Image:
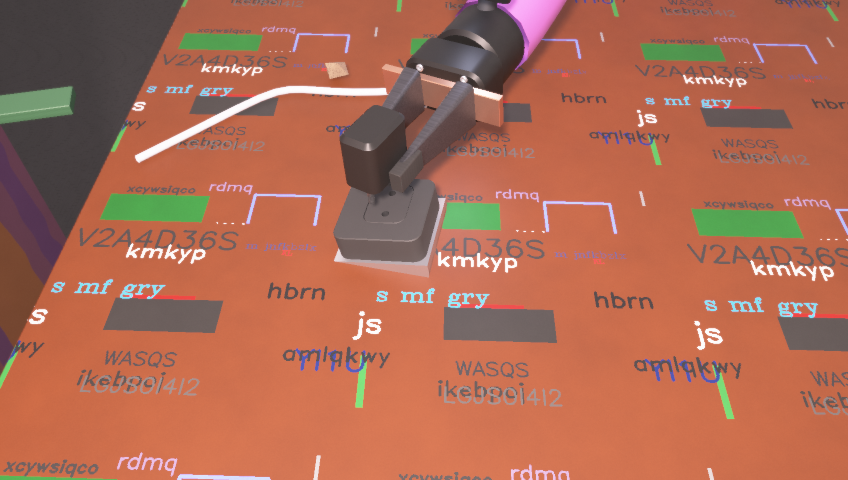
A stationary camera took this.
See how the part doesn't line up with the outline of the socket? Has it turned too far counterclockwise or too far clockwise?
clockwise

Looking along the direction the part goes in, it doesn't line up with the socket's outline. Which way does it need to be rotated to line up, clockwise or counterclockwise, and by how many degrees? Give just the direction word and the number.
counterclockwise 18.8

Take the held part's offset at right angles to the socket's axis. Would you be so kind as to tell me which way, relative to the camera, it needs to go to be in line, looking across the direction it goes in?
Toward the camera

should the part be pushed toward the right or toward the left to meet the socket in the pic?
toward the right

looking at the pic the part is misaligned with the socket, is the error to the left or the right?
to the left

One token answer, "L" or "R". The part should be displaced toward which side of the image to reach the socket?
R

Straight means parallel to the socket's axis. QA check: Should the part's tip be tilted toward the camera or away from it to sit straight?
The tip should be tilted 2.2° toward the camera.

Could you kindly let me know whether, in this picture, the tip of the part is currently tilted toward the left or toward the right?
The tip is tilted toward the left.

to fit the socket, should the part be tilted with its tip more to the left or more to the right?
right

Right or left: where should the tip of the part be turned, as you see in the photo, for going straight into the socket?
right
